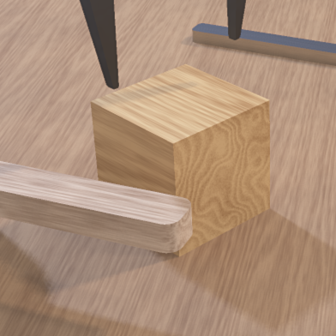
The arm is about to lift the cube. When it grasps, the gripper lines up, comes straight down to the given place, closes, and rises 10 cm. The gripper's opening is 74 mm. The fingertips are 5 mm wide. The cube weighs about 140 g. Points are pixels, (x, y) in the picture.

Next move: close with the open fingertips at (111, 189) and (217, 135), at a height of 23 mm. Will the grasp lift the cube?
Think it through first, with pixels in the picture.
Way in: clear.
The fingers overlap it by 38 mm from their tips.
Width at the pads: 61 mm
Once gripped, the pads press on it head-on.
Weight: about 140 g
Center of mass: (182, 156), 12 mm horizontally from the middle of where it's gripped
The pads can hold that.
Answer: Yes
